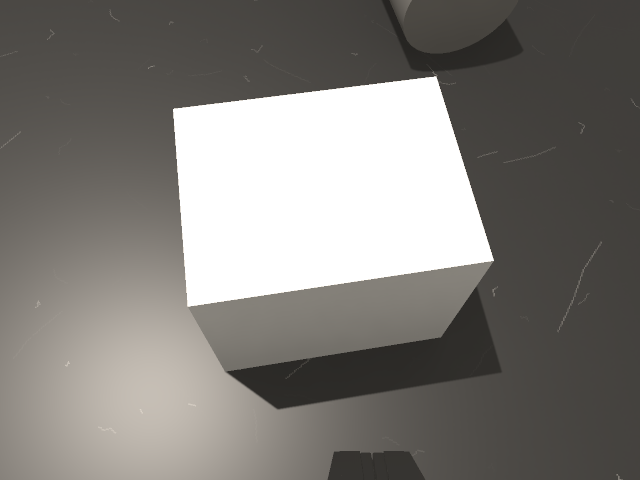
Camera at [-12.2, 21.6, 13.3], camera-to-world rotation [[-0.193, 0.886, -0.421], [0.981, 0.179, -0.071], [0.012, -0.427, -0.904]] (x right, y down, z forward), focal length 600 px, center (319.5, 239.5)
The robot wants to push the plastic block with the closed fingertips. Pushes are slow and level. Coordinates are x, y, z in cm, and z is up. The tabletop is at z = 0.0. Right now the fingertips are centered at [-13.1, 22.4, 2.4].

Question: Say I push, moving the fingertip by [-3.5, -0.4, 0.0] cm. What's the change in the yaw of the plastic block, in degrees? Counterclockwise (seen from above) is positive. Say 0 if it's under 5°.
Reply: 10

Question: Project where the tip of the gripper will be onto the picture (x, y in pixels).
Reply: [381, 282]

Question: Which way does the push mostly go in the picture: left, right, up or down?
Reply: up

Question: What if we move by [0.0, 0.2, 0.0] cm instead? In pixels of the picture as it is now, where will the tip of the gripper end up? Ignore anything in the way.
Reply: [385, 478]

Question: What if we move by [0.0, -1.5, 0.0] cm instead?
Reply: [285, 457]

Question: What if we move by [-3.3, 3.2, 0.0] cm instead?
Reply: [565, 325]

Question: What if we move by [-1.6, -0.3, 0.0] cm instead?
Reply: [370, 378]
